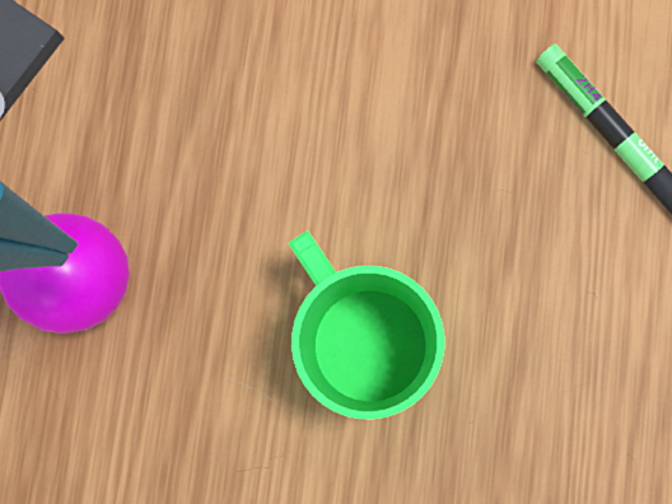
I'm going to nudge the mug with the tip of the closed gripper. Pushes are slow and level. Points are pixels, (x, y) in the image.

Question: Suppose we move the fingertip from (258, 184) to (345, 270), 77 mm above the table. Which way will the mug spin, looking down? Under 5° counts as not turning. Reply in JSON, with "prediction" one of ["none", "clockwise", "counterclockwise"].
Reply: {"prediction": "clockwise"}
